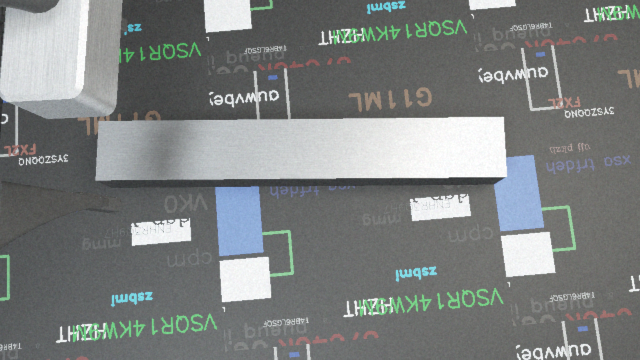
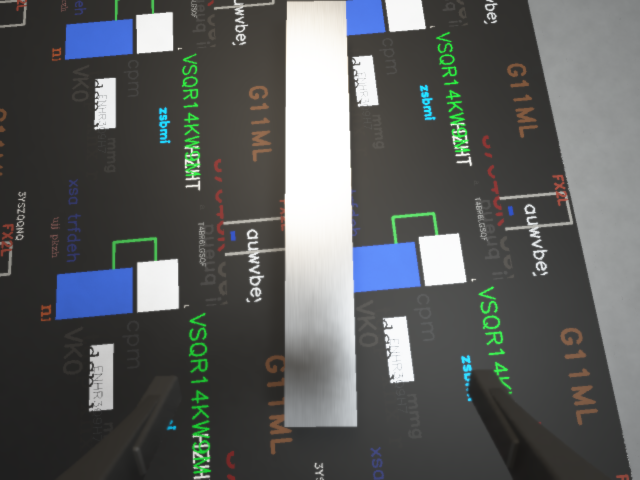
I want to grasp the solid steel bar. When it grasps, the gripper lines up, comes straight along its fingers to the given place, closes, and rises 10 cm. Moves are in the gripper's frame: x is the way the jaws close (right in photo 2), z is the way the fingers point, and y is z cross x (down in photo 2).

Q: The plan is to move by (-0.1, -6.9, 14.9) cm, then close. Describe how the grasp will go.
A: It slips out of the fingers as they lift.

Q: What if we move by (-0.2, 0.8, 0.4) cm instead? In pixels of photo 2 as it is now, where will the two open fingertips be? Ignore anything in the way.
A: (182, 398) and (454, 393)

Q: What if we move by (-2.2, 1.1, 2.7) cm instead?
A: (155, 358) and (380, 354)

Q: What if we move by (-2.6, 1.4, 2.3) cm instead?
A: (141, 372) and (370, 368)

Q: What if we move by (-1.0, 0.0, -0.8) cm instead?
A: (134, 408) and (443, 402)

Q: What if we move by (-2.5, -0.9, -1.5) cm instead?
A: (54, 405) and (396, 398)

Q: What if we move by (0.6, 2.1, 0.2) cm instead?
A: (210, 432) and (474, 427)
